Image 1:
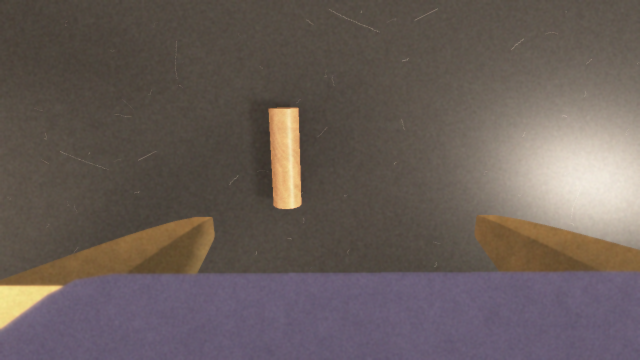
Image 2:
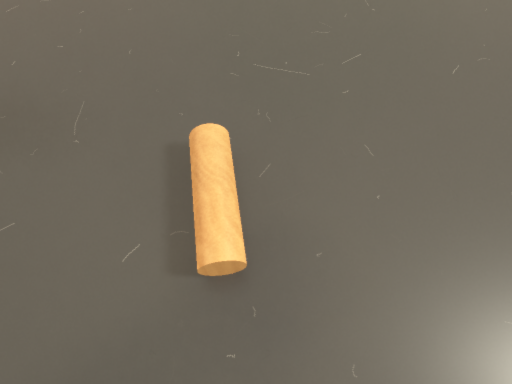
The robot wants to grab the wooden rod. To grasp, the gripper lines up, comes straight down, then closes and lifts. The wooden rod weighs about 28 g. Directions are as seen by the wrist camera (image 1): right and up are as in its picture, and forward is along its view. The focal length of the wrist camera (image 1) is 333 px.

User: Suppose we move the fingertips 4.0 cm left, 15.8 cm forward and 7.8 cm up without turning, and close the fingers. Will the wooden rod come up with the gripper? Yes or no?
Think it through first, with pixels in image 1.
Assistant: Open fingertips: [225, 112] and [345, 111]
Their height above the table: 1.2 cm
Way in: clear.
The fingers overlap it by 1.4 cm from their tips.
Width at the pads: 2.5 cm
Once gripped, the pads press on it head-on.
Weight: about 28 g
Center of mass: [285, 158], 4.2 cm horizontally from the middle of where it's gripped
The pads can hold that.
Answer: Yes

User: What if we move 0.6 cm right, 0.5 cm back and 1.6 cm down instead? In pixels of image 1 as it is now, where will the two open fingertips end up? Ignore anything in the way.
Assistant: [224, 269] and [496, 267]

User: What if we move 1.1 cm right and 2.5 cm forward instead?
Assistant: [253, 219] and [473, 218]

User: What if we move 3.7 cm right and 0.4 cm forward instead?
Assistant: [306, 225] and [561, 224]

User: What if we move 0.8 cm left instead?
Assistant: [193, 227] and [454, 225]
